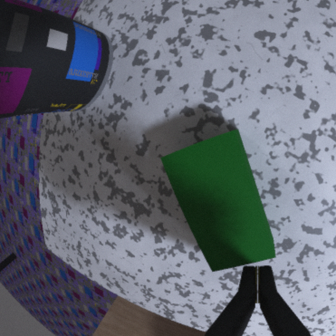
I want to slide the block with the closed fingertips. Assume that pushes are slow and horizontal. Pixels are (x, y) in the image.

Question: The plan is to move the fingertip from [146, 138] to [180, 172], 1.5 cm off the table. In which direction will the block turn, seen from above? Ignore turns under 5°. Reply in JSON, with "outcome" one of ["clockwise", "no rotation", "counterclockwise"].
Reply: {"outcome": "no rotation"}
